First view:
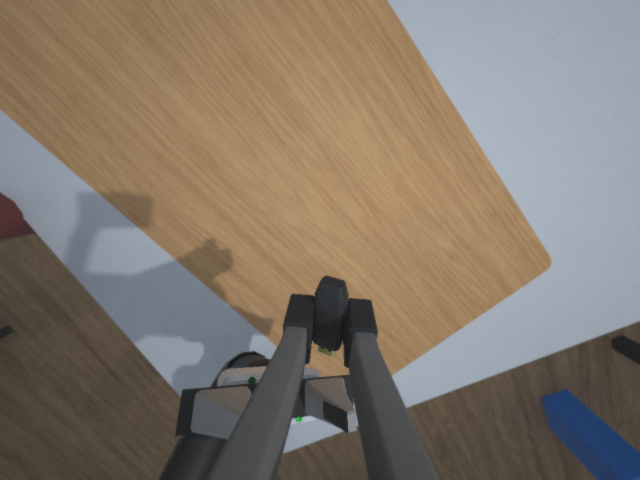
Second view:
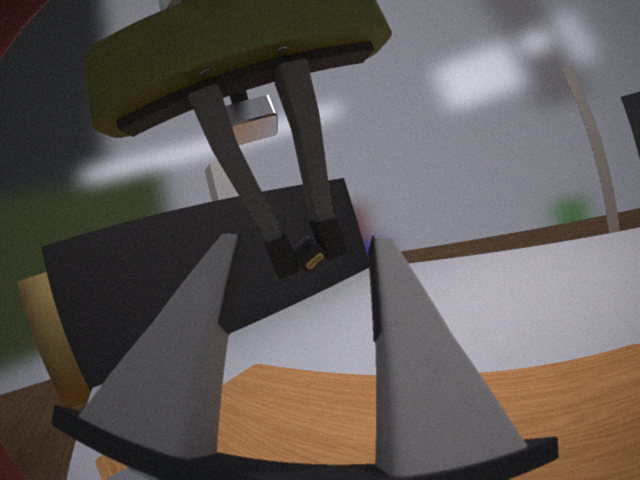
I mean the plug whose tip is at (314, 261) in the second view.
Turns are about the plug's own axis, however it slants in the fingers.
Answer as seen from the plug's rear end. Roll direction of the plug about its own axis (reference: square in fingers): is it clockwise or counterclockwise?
Clockwise
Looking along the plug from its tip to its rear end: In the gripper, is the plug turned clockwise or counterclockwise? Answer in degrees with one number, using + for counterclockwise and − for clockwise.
21
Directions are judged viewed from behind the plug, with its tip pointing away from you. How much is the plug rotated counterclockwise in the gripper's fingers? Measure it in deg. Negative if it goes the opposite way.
-21
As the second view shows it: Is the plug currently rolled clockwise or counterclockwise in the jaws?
Counterclockwise
